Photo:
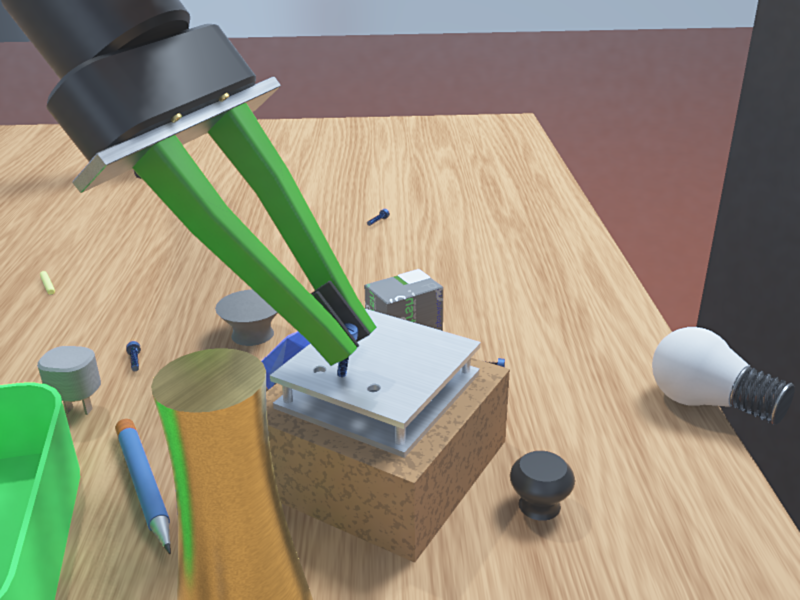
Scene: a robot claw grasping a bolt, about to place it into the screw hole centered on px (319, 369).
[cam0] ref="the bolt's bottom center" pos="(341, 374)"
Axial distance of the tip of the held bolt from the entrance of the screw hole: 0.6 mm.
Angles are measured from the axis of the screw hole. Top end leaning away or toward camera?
toward
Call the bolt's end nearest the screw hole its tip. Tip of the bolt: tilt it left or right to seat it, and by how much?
Right by 9°
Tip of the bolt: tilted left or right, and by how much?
Left by 9°
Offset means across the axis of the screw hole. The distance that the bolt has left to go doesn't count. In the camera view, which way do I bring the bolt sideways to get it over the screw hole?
To the left
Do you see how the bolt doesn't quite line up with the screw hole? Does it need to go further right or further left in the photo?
It needs to go further left.
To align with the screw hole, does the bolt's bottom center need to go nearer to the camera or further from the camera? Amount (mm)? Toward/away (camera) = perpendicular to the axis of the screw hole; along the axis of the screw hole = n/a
further, 6.7 mm
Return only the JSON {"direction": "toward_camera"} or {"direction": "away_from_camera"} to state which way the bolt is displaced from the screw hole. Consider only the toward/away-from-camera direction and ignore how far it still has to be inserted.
{"direction": "toward_camera"}
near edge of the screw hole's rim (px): (319, 373)
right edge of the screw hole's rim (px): (325, 369)
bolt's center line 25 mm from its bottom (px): (347, 334)
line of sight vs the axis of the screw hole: 56 deg
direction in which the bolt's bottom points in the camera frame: [-0.15, 0.81, 0.56]
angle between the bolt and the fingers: 51 deg
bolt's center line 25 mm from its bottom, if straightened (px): (338, 331)
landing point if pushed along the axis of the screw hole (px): (341, 375)
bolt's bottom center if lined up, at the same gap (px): (319, 368)
